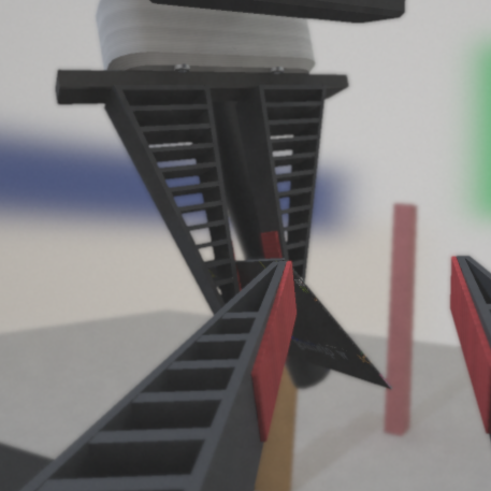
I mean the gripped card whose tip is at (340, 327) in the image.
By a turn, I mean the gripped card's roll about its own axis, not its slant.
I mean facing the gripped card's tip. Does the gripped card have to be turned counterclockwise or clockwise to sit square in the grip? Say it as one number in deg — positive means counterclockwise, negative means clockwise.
-31
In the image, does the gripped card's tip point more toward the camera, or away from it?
Toward
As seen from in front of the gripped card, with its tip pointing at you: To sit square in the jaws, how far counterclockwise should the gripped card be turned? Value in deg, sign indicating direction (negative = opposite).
-31
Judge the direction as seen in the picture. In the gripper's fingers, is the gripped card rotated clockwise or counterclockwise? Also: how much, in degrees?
Counterclockwise, 31 deg
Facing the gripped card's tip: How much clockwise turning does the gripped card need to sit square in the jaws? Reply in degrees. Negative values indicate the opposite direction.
+31
